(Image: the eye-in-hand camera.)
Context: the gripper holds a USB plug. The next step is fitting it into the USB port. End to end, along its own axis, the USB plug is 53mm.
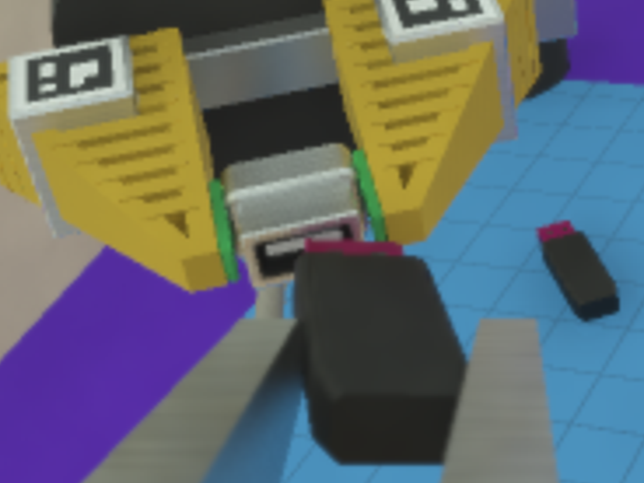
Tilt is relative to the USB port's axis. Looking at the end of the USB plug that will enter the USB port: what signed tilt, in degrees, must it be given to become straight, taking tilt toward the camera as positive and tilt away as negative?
3°
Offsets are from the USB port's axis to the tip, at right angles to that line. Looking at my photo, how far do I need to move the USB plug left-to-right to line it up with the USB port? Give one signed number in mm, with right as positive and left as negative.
-5.4 mm
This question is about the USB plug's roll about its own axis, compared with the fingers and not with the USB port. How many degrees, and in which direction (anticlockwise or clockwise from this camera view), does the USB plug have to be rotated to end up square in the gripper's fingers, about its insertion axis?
7°, anticlockwise
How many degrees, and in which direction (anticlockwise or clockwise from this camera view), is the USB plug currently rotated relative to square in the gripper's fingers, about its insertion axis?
7°, clockwise
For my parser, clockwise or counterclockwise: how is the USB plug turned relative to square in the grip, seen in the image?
clockwise
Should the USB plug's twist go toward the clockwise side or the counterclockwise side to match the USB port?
counterclockwise
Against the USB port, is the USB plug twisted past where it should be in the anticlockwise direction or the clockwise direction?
clockwise
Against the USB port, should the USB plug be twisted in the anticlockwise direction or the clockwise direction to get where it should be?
anticlockwise
